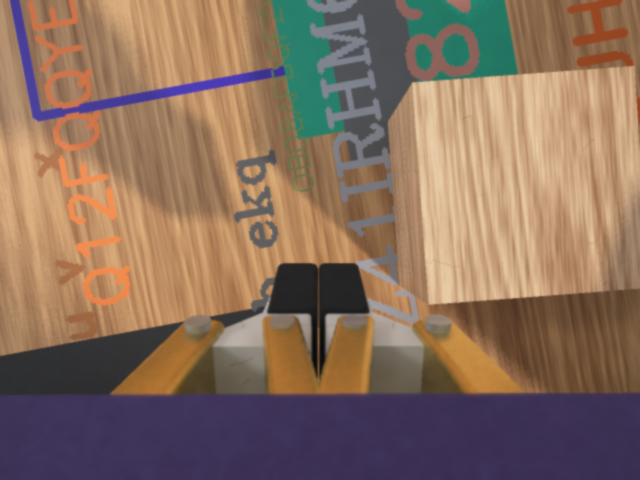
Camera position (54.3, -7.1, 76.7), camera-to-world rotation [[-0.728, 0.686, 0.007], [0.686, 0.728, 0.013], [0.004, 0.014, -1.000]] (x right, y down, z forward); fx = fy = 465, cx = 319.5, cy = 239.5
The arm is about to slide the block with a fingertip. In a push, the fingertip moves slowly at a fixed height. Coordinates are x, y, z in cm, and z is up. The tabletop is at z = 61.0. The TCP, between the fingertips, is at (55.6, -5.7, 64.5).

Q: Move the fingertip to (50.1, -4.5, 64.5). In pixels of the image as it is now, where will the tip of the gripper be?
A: (501, 194)

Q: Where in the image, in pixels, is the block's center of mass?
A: (499, 192)

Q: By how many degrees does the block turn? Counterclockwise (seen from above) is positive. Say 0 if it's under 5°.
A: 0

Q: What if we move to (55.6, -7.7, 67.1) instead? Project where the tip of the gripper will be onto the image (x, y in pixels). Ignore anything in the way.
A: (251, 255)

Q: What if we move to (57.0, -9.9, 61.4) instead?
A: (198, 230)

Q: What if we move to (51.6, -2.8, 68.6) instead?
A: (595, 308)

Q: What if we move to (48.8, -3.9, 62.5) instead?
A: (519, 187)

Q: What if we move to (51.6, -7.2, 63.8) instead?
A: (386, 165)

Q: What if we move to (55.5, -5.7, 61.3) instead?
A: (318, 290)
